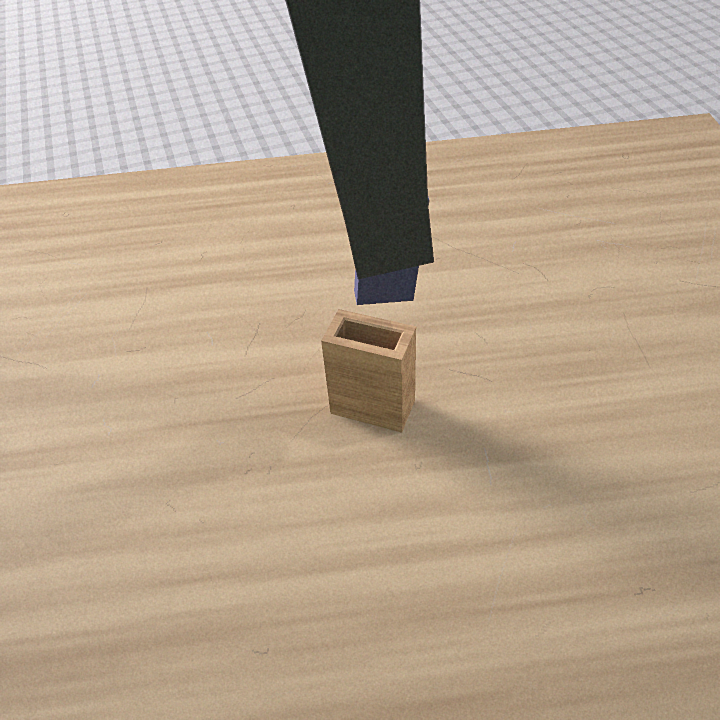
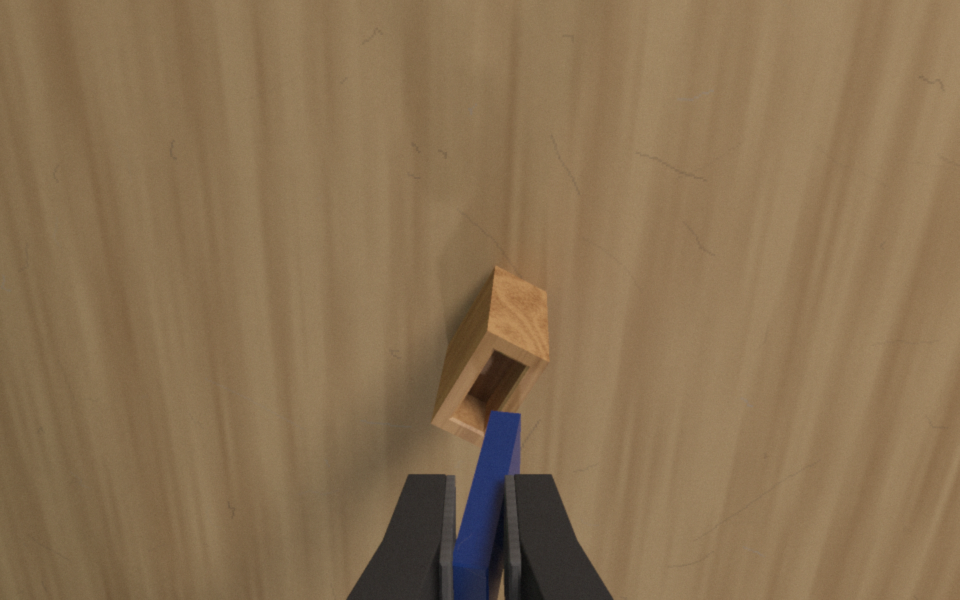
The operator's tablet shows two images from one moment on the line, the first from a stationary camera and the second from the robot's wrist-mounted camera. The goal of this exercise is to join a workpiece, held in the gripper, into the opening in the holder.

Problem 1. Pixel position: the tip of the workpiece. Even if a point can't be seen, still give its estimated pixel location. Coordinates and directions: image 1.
(383, 296)
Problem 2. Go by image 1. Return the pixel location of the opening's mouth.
(368, 333)
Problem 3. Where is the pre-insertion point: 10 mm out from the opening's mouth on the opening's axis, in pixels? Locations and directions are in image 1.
(367, 308)
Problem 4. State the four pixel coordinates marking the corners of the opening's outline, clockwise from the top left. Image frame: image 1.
(344, 318), (402, 331), (394, 349), (335, 335)
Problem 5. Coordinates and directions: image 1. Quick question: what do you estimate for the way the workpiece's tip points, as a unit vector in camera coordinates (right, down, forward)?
[-0.04, 0.59, 0.80]
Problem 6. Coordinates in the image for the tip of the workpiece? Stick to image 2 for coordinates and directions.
(506, 445)
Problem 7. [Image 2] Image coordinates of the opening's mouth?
(488, 393)
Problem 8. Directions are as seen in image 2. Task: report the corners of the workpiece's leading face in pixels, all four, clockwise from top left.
(491, 409), (521, 412), (520, 479), (492, 476)
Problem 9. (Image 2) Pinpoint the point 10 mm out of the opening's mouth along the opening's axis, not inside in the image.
(485, 420)
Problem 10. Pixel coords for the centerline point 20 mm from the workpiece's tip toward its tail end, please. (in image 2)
(489, 520)
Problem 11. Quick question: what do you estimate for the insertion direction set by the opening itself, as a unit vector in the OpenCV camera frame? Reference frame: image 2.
[0.06, -0.41, 0.91]
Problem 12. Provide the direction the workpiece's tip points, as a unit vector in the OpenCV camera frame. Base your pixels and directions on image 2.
[0.17, -0.47, 0.87]
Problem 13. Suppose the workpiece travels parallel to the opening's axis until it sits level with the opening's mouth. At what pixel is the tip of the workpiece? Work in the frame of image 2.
(507, 416)
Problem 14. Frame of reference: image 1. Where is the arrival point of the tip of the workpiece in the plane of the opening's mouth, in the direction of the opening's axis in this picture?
(384, 321)
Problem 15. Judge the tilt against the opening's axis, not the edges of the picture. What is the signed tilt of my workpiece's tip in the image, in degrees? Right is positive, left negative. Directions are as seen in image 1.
-5°
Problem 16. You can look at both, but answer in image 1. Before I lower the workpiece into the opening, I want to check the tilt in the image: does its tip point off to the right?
No
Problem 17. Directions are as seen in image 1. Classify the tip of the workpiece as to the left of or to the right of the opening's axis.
Right
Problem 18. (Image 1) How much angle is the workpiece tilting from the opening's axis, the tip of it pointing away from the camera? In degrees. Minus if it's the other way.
6
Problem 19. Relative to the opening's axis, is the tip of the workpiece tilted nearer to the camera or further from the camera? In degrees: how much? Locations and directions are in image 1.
6 deg further
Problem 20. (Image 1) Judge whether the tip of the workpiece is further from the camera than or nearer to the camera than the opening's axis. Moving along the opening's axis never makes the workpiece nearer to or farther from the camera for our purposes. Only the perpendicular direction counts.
Further
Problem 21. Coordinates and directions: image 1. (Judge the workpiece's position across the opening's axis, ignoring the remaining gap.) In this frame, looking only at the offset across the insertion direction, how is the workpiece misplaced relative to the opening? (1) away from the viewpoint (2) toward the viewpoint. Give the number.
1
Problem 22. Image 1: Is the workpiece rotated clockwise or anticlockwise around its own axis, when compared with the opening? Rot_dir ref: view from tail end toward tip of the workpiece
Anticlockwise
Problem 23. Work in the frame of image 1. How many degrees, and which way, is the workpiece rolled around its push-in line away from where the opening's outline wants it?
28° counterclockwise.
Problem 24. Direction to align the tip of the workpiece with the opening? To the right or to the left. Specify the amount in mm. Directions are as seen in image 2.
4 mm left
